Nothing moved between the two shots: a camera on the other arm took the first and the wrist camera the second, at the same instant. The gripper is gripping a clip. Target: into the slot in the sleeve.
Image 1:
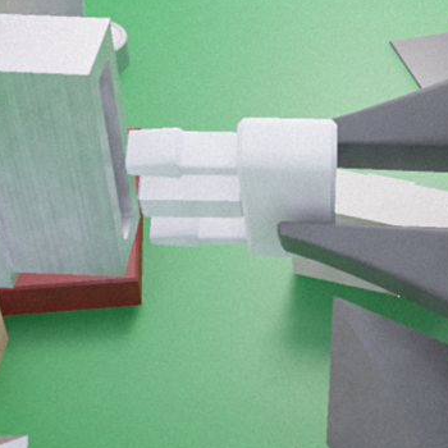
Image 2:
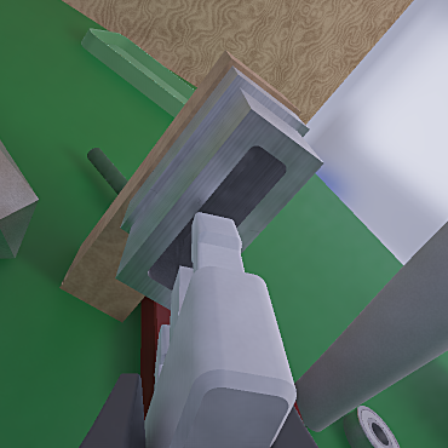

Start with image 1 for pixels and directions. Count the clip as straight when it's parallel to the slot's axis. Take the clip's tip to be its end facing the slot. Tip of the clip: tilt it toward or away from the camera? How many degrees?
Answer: Away, 2°

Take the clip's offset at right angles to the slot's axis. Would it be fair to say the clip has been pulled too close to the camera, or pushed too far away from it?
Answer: pushed

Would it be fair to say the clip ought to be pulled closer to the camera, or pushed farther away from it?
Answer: pulled

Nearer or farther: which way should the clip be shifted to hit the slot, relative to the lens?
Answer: Nearer

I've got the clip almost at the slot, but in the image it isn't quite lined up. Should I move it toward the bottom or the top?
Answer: top

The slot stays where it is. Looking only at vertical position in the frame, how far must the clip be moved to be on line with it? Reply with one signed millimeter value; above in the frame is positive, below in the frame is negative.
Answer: +6.4 mm

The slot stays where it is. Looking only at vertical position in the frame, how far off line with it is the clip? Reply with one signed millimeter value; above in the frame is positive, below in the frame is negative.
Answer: -6.4 mm
